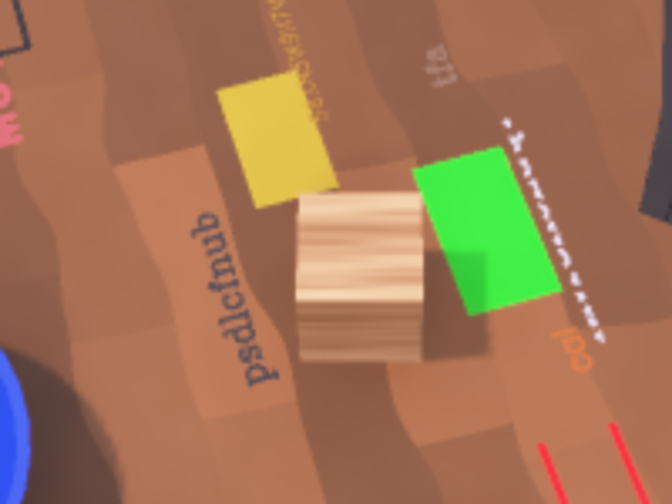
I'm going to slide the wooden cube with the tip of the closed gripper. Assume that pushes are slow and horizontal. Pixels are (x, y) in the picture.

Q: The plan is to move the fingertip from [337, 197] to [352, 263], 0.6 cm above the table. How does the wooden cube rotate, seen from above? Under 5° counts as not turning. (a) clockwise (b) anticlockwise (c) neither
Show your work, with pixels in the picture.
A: In the picture, it goes mostly down.
The center of mass is at [360, 278]. Projected to the push's height, it's at [361, 299].
The push's line passes through the center of mass.
Pushing down, through the center of mass, slides it with almost no turn.
Answer: c
